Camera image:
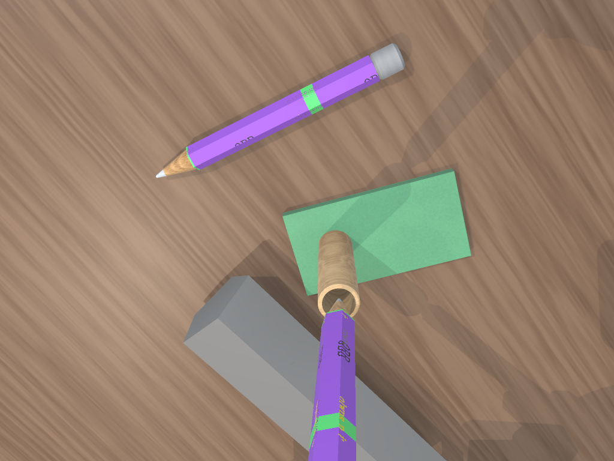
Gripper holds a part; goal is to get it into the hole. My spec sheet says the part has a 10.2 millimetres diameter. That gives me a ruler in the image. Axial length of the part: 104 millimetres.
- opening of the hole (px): (338, 303)
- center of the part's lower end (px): (339, 299)
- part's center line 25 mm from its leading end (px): (337, 338)
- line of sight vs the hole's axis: 27°
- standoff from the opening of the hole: 1 mm
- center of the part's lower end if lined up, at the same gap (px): (339, 305)
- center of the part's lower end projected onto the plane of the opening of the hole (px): (338, 298)
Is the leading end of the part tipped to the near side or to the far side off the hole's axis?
far side
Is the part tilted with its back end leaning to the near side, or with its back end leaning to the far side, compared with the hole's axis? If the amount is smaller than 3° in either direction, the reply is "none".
none
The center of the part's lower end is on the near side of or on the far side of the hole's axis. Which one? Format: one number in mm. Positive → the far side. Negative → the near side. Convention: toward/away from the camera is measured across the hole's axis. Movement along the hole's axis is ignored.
-2
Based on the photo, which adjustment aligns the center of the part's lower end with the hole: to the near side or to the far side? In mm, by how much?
far side, 2 mm
